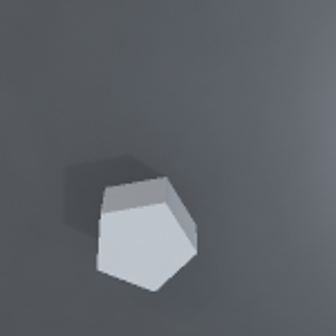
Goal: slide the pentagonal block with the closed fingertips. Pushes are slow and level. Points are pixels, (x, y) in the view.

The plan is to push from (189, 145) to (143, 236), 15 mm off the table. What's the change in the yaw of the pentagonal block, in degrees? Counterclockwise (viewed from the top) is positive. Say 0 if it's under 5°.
0
